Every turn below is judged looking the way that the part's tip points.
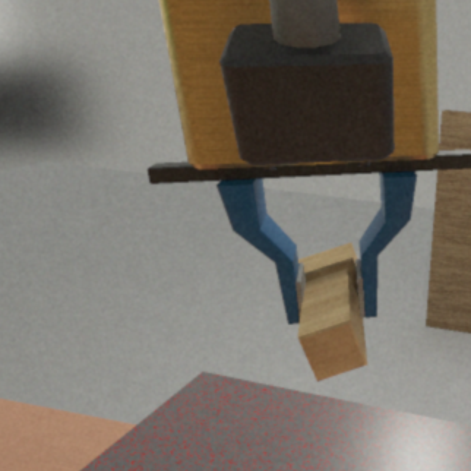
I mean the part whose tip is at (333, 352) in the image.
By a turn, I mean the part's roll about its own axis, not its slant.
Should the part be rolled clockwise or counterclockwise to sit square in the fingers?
Counterclockwise

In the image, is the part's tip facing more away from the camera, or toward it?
Toward
